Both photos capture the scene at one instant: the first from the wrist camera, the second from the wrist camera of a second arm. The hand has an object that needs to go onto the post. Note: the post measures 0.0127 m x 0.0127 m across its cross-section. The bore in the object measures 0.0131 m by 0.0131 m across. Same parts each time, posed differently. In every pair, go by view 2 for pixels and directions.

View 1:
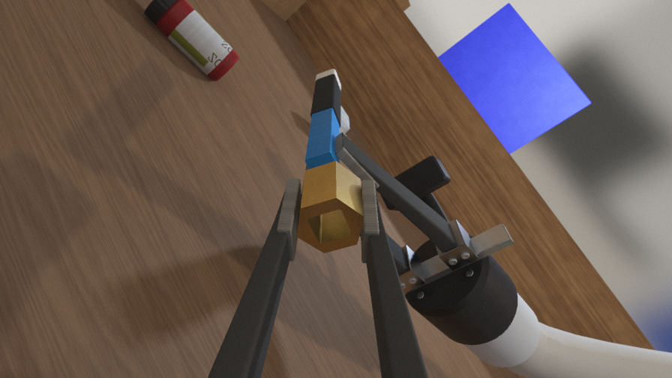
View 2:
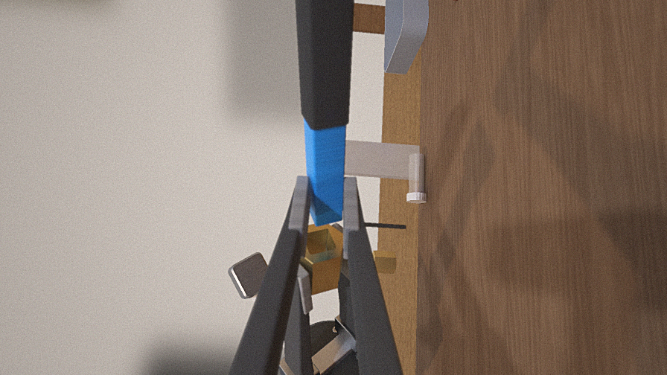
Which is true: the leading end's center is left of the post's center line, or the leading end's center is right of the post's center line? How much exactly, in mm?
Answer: Left, 2.9 mm
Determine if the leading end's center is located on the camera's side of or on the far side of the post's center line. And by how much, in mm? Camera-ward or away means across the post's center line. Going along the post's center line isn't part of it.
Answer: Camera's side, 2.7 mm
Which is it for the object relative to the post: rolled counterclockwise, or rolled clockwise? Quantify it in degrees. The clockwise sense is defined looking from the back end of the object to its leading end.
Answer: 0 degrees
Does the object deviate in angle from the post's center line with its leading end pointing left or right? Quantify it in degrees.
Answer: Right, 2 degrees
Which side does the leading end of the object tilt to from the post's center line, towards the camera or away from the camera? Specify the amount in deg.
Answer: Towards, 1 degree
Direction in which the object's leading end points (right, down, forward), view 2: [0.05, -0.75, -0.66]
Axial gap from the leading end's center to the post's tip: 15.3 mm

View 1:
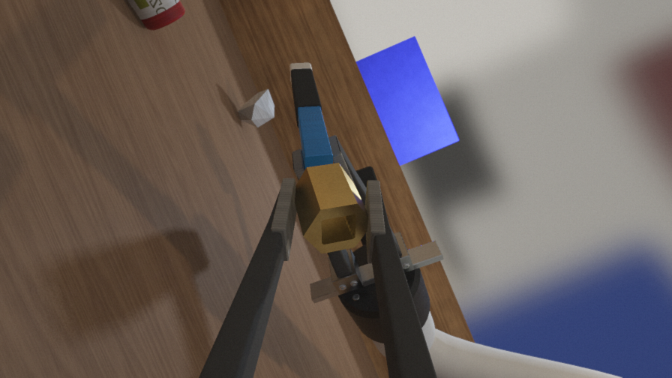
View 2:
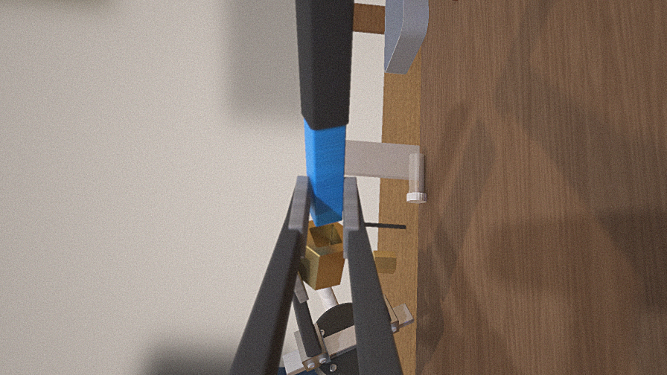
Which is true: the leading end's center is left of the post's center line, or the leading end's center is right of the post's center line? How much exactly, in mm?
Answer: Right, 0.1 mm
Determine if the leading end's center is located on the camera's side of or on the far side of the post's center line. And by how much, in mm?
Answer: Far side, 0.1 mm
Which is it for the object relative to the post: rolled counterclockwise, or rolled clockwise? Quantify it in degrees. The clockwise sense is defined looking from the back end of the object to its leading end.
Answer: 0 degrees
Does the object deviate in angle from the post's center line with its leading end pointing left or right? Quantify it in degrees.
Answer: Right, 6 degrees
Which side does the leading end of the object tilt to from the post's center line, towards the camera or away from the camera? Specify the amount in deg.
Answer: Away, 2 degrees
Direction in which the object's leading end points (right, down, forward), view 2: [0.11, -0.78, -0.62]
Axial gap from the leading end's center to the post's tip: 14.3 mm

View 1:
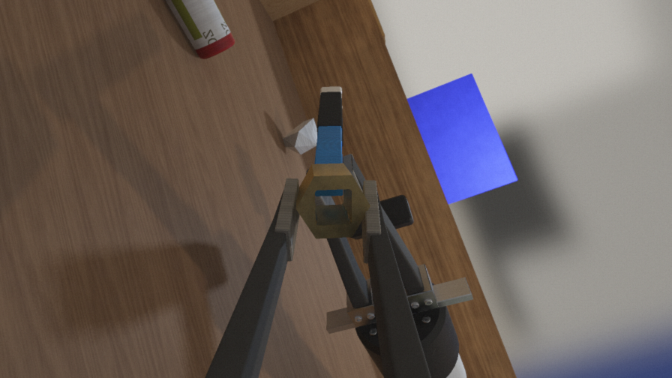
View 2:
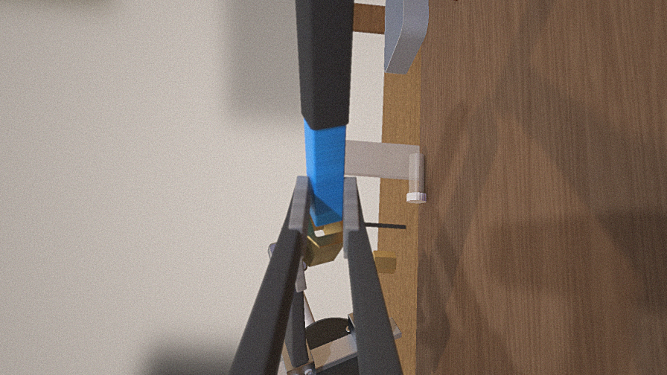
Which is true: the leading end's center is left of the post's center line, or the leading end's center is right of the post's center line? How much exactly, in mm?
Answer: Right, 0.1 mm
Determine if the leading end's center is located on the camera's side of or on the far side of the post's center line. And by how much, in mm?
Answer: Far side, 0.1 mm
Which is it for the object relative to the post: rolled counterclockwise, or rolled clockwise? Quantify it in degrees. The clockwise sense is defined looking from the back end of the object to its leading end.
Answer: Clockwise, 2 degrees
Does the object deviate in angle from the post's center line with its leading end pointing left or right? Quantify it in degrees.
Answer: Right, 12 degrees
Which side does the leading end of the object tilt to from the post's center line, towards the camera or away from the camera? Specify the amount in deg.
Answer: Towards, 18 degrees
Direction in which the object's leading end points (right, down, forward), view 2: [0.23, -0.52, -0.82]
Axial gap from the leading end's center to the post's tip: 4.7 mm

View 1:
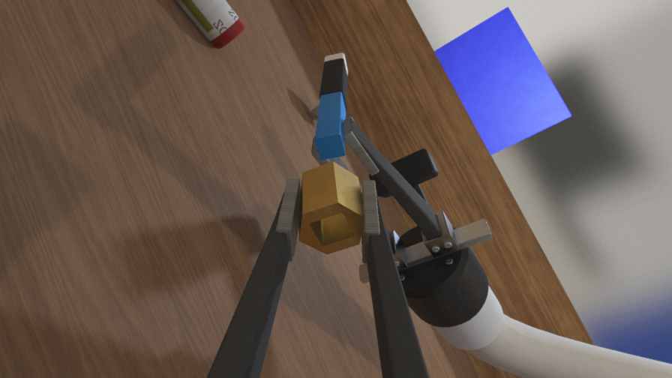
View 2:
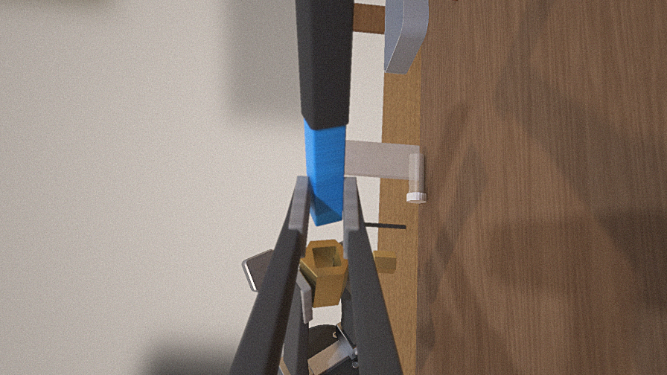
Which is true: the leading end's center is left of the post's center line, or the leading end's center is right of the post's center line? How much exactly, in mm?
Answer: Right, 0.6 mm
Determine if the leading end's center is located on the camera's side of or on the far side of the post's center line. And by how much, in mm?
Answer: Camera's side, 1.7 mm
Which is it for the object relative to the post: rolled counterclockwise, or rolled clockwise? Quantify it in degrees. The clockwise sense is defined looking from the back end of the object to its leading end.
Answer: Counterclockwise, 8 degrees
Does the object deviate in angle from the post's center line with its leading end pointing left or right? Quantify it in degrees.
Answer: Right, 6 degrees
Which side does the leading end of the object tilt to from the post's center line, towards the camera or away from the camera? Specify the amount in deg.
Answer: Away, 2 degrees
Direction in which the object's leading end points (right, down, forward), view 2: [0.11, -0.78, -0.62]
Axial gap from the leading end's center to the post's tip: 28.3 mm
